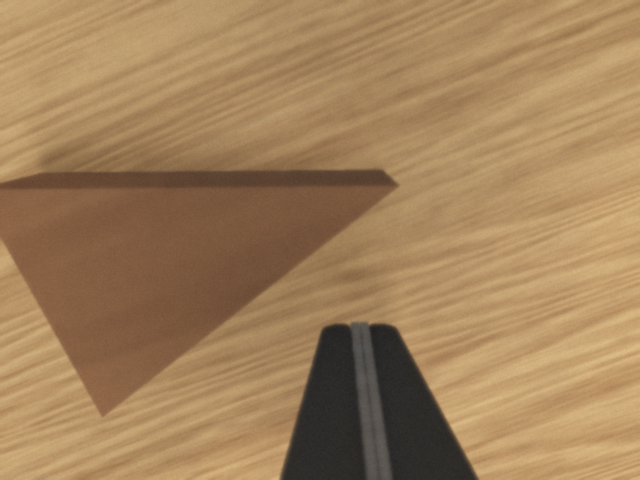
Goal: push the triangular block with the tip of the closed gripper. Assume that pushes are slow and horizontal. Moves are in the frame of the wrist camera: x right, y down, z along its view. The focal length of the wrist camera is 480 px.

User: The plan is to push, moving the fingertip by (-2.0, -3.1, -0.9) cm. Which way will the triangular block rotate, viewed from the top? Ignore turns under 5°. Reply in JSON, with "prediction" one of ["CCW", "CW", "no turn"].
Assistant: {"prediction": "CCW"}
